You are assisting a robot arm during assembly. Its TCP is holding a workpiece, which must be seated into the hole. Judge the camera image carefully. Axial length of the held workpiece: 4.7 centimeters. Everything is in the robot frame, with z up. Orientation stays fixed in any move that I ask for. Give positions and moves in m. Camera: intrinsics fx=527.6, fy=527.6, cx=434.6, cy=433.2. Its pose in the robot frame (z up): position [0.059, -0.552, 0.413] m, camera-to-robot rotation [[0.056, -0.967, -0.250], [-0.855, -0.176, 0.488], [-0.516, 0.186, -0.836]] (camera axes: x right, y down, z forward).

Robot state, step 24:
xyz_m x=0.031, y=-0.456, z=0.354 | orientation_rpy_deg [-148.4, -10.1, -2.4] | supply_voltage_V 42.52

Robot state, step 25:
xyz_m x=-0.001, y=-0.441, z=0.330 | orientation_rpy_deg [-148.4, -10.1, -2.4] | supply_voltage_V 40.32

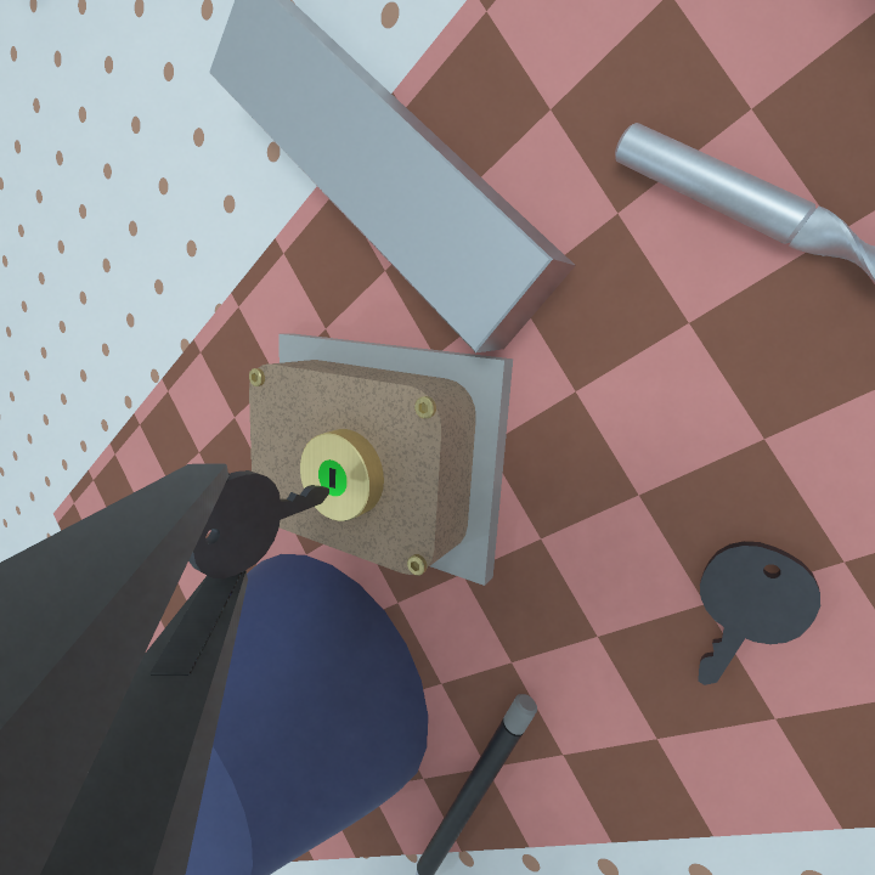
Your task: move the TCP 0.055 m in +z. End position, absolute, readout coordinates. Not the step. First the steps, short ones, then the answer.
Now at x=-0.001, y=-0.441, z=0.330
Move by x=0.000, y=0.000, z=0.055
x: -0.001 + 0.000 = -0.001
y: -0.441 + 0.000 = -0.441
z: 0.330 + 0.055 = 0.385
Answer: x=-0.001, y=-0.441, z=0.385
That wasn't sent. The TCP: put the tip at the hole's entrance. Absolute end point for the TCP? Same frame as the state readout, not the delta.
x=0.001, y=-0.438, z=0.324
